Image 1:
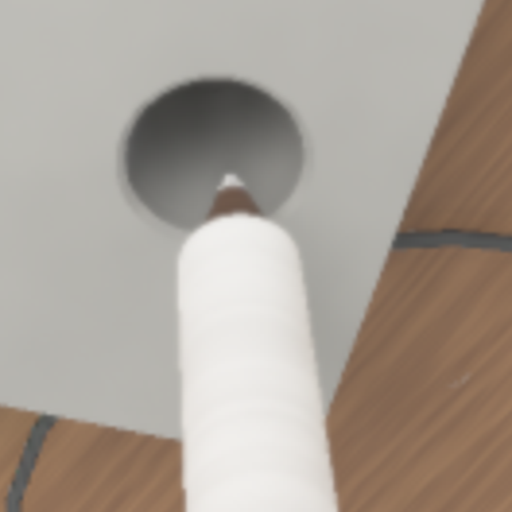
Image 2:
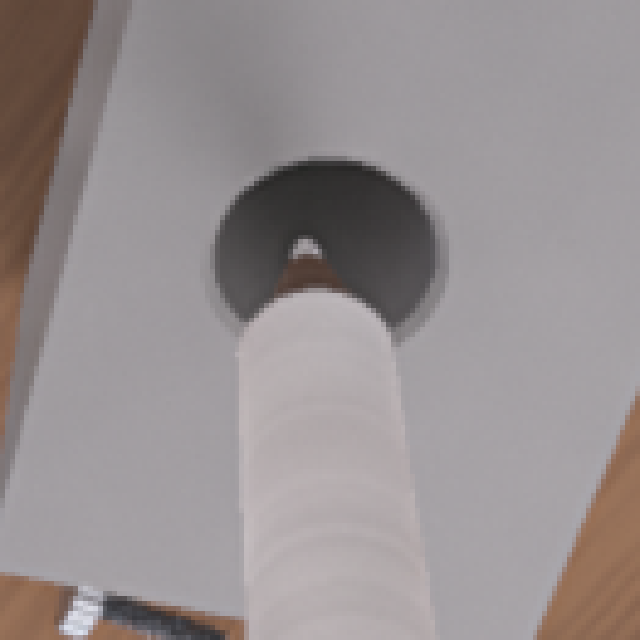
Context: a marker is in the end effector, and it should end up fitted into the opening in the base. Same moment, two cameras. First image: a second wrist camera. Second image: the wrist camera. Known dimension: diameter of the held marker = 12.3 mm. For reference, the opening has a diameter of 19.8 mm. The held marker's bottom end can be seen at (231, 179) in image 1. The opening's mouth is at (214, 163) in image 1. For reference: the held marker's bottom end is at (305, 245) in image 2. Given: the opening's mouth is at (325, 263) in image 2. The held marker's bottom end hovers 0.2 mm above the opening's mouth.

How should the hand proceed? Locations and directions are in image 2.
It's lined up and straight, so guide it straight in.
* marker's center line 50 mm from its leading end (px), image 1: (258, 485)
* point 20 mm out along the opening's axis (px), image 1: (222, 264)
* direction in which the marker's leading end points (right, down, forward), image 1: [-0.01, -0.47, 0.88]
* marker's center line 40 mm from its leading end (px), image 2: (331, 535)
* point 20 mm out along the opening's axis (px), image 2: (339, 394)
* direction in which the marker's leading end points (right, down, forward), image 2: [-0.01, -0.47, 0.88]
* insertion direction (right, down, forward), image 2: [-0.01, -0.47, 0.88]
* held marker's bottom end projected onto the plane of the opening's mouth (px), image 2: (305, 244)
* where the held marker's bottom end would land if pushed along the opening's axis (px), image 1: (231, 178)
